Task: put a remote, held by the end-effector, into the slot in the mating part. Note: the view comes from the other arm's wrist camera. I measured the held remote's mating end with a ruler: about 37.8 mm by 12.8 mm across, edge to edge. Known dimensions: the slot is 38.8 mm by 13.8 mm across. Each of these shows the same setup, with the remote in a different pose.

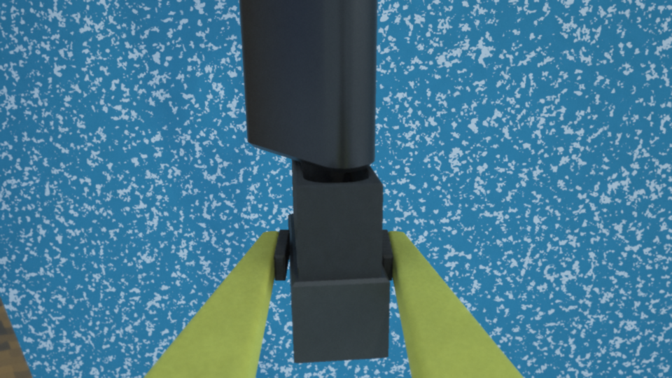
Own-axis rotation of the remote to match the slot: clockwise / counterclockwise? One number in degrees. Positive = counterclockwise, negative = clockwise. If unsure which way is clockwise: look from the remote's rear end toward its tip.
-36
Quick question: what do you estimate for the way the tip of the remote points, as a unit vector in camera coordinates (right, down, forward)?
[0.01, 0.95, 0.32]

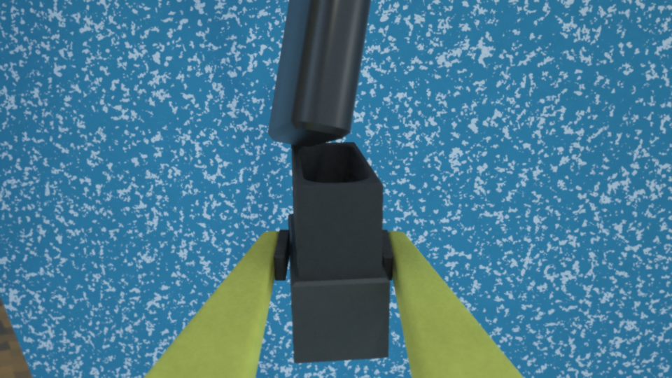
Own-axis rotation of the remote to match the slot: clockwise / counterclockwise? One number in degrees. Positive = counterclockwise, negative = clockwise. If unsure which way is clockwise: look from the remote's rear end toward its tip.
-9
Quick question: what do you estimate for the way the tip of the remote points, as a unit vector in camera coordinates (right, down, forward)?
[-0.15, 0.99, -0.03]

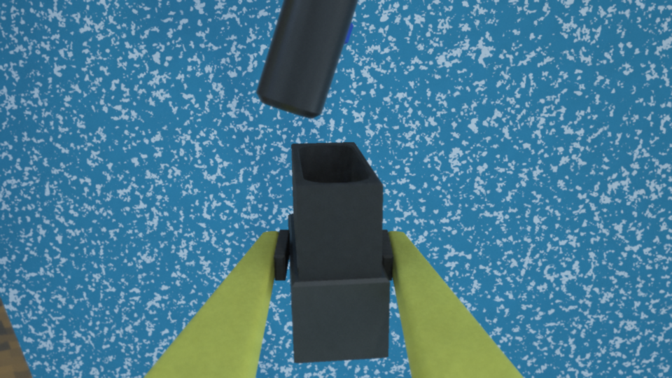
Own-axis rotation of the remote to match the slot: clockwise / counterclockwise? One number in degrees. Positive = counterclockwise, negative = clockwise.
1
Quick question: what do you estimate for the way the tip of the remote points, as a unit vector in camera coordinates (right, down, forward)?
[-0.31, 0.93, 0.17]

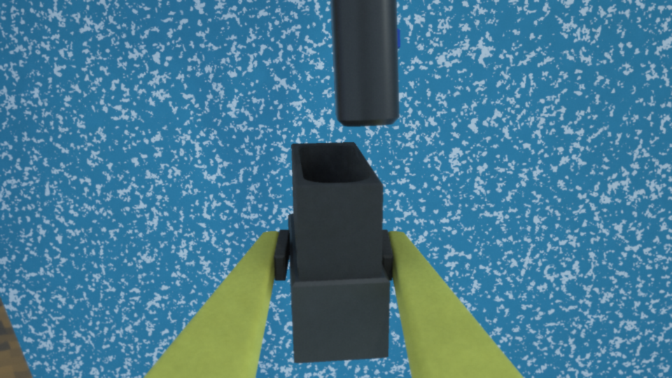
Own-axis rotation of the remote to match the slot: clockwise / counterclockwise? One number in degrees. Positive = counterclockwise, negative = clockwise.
5
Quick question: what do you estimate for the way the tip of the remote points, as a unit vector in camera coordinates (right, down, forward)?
[0.05, 0.98, 0.18]

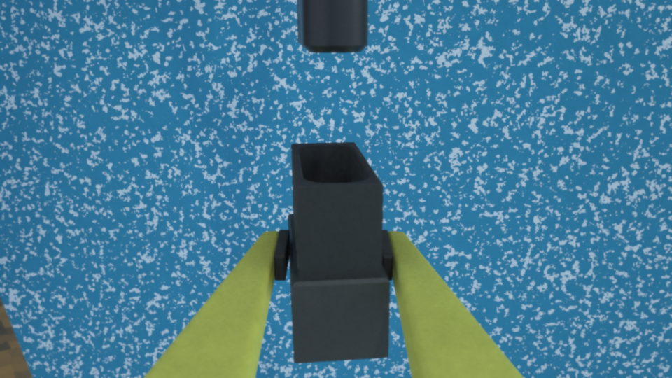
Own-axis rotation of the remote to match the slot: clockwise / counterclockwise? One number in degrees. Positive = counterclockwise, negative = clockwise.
0
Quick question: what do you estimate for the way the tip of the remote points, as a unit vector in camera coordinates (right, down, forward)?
[0.01, 0.96, 0.28]

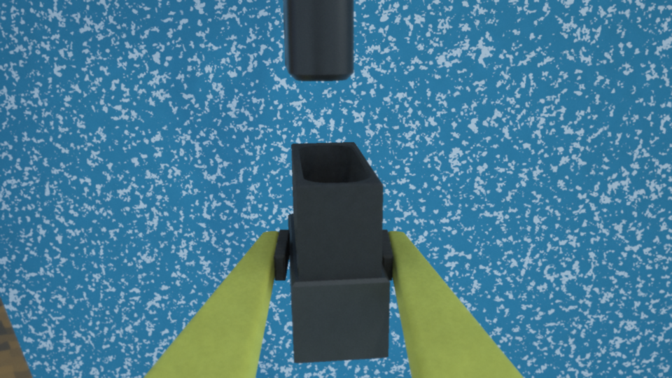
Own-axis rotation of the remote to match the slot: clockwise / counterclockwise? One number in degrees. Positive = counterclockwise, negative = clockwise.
-1
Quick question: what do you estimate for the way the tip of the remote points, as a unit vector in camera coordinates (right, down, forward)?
[0.01, 0.96, 0.28]

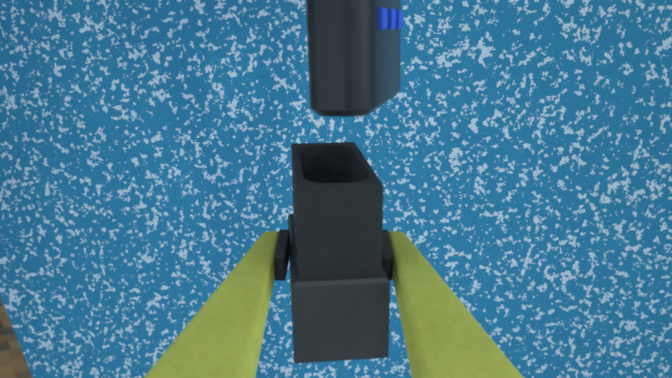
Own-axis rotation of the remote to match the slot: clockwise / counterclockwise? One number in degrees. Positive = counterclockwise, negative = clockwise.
21
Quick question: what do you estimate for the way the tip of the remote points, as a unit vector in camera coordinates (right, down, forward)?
[0.03, 0.96, 0.28]

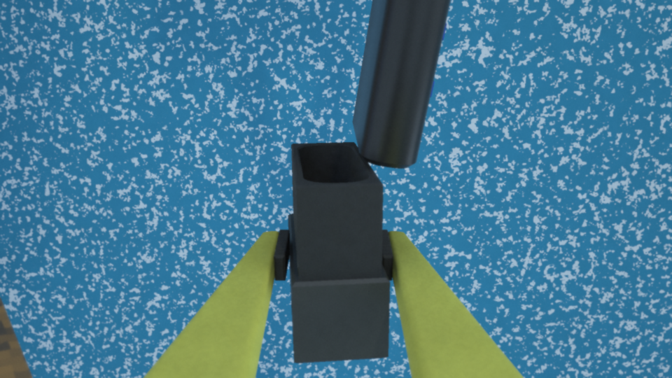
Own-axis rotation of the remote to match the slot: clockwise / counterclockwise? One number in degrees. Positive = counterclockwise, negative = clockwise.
4
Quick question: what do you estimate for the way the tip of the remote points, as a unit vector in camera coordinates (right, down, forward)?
[-0.15, 0.93, 0.35]
